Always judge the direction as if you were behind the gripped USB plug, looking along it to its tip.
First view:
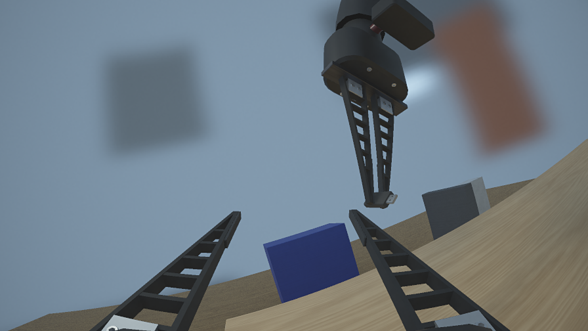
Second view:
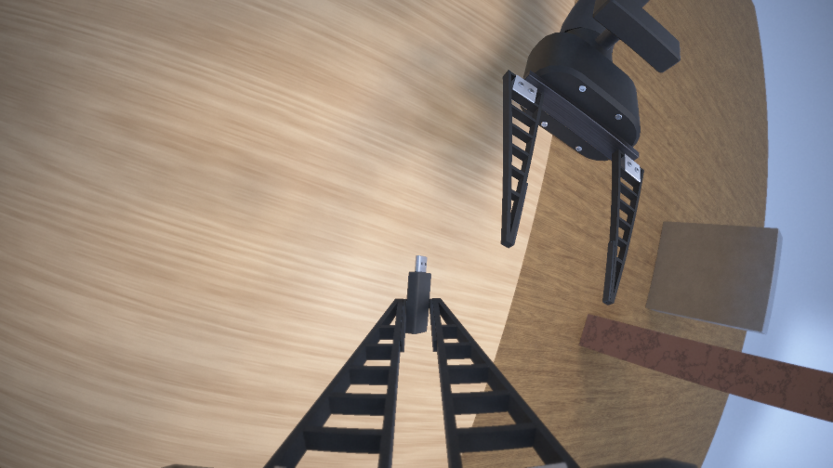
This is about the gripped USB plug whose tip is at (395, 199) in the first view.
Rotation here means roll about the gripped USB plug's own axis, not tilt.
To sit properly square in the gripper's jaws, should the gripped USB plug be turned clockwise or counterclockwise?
clockwise

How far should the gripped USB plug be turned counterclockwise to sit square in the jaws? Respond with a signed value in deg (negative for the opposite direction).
-26

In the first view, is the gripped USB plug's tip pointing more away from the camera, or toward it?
toward
